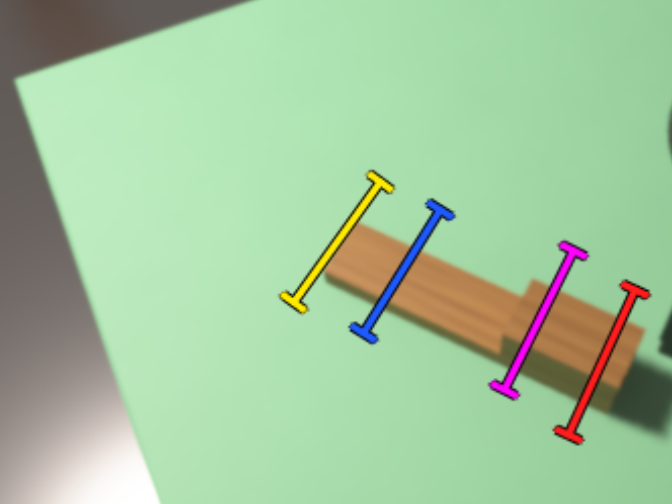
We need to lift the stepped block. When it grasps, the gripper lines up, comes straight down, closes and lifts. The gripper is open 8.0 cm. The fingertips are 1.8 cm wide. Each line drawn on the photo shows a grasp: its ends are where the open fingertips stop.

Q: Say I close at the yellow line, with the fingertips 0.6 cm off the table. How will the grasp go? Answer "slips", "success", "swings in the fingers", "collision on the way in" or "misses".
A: success
